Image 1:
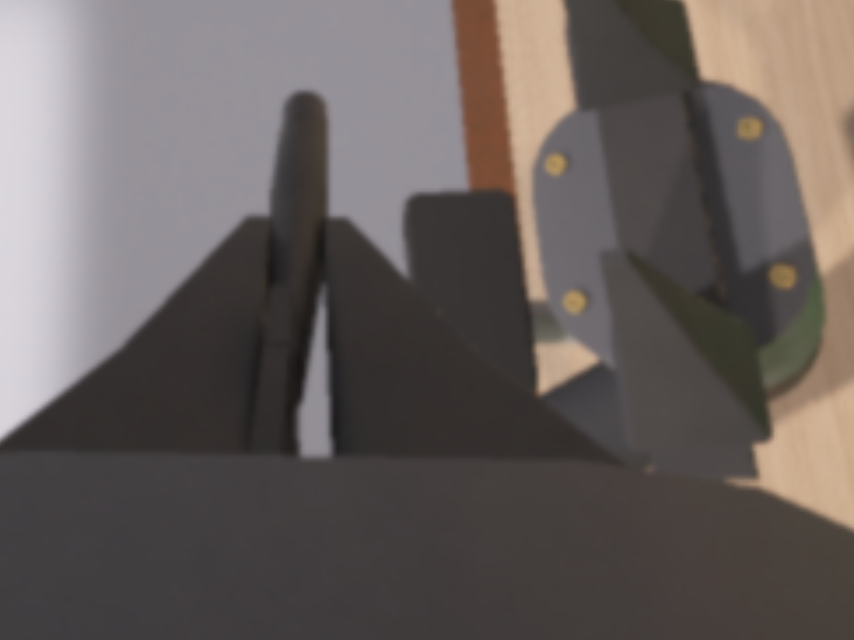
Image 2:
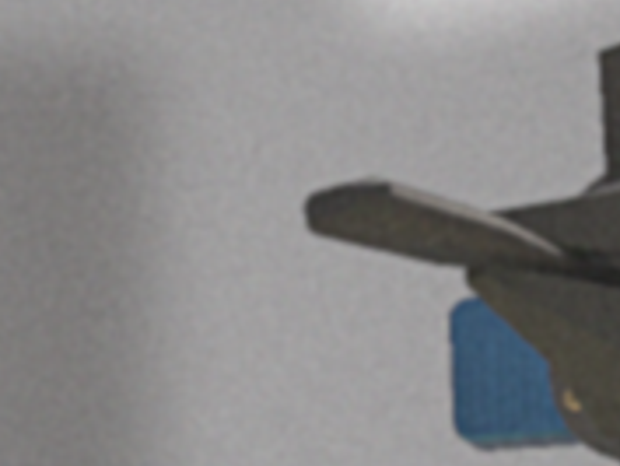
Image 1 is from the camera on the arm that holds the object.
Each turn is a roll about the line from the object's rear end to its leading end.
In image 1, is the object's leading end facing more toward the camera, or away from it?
away

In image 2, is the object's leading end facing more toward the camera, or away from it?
toward
